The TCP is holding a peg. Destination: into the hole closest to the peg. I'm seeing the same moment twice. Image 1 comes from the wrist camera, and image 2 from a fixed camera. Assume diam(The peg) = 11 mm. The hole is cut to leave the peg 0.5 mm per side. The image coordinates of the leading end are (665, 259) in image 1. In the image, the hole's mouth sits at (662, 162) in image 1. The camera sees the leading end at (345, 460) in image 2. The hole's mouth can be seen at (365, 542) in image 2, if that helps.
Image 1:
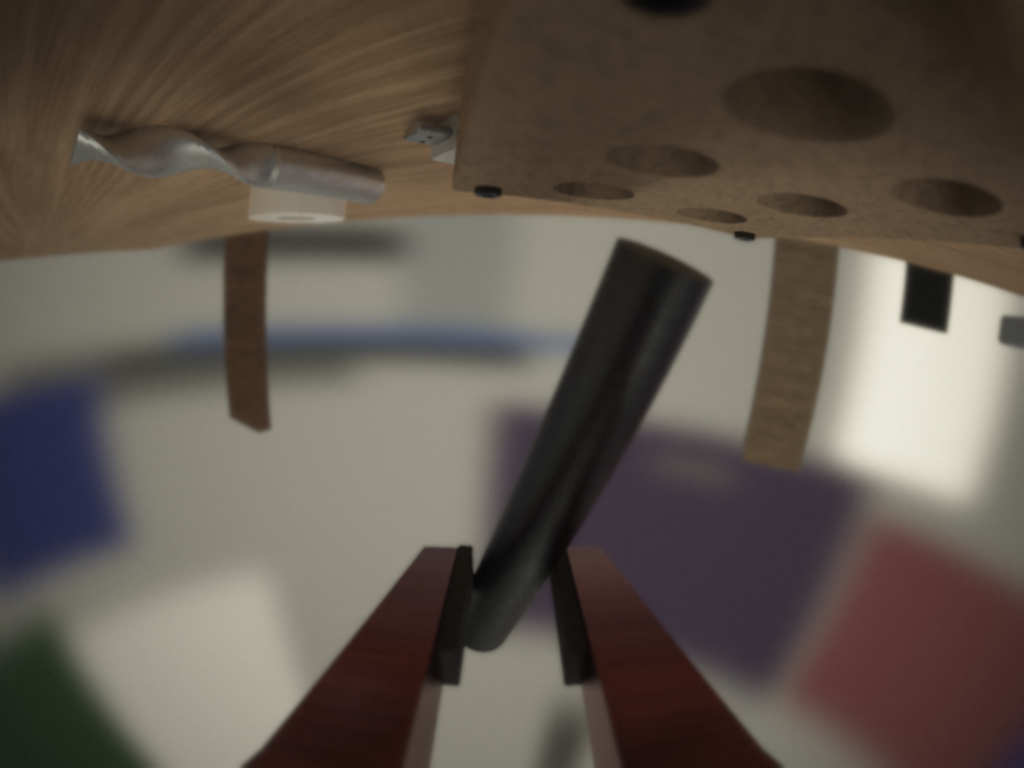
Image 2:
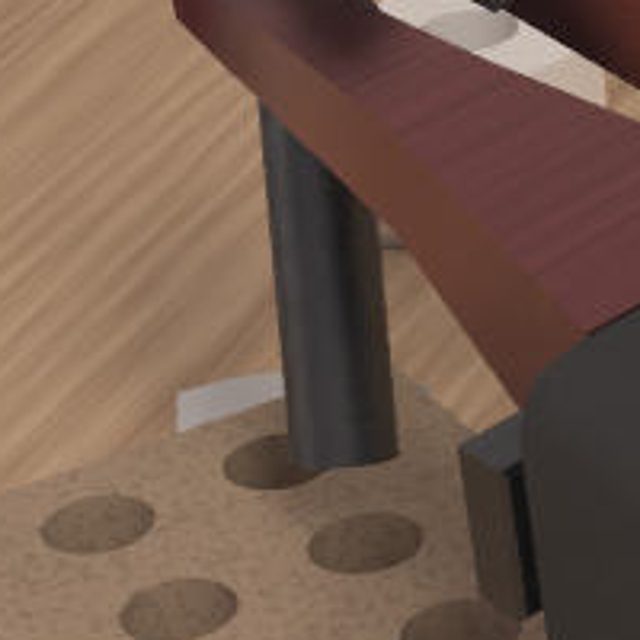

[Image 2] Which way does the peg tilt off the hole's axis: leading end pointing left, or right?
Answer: left
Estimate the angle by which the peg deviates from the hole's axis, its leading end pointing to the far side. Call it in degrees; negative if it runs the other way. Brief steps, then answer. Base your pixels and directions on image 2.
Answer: If it were straight, the peg would be seen about 61° from end-on
It's seen about 81° from end-on
Its tail end leans 81 - 61 = 20° to the far side, so its leading end points to the near side
Final answer: -20
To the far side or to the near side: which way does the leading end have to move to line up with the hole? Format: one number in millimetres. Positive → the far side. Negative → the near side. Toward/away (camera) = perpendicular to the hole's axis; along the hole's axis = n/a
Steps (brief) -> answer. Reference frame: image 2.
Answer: Image 2: leading end at (345, 460), hole at (365, 542)
Image 1: leading end at (665, 259), hole at (662, 162)
Let g be the gap along the axis, d the offset away from image 2's camera, and s the offset to the right in image 2
s ≈ -0.9 mm
In image 2 it looks 8.5 mm out along the axis: 0.86 g + 0.51 d = 8.5
In image 1 it looks 1.1 mm across the axis (right is positive): -0.77 d - 0.64 s = 1.1
Solving: g = 10.3 mm, d = -0.7 mm
Final answer: 0.7
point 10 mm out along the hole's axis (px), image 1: (656, 255)
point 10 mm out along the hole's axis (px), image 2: (354, 457)
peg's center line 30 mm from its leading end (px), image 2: (318, 162)
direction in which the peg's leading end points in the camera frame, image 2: [0.08, 0.99, 0.11]
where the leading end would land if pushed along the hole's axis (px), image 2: (357, 547)
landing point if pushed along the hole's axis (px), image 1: (672, 164)
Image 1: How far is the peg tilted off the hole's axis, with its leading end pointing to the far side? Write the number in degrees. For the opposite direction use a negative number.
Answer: -11
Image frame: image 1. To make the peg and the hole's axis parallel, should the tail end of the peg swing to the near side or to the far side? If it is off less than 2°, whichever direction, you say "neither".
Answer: near side
